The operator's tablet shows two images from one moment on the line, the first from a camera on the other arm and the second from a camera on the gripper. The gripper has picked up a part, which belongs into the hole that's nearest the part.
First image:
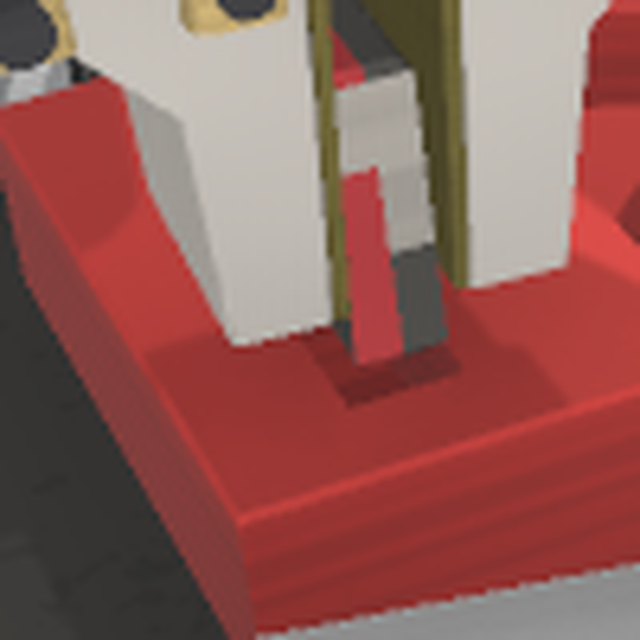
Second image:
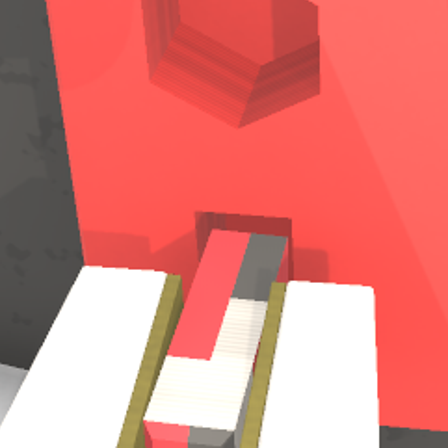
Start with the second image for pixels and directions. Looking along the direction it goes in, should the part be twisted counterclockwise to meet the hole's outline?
Yes.

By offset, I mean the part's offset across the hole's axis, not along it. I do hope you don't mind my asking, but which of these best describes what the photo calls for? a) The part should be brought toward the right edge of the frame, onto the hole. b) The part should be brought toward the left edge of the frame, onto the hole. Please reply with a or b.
b

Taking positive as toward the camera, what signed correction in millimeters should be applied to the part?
-0.9 mm

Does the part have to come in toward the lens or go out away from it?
out

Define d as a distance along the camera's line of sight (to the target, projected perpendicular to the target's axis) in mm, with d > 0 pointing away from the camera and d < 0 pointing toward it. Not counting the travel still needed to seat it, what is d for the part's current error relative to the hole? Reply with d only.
-0.9
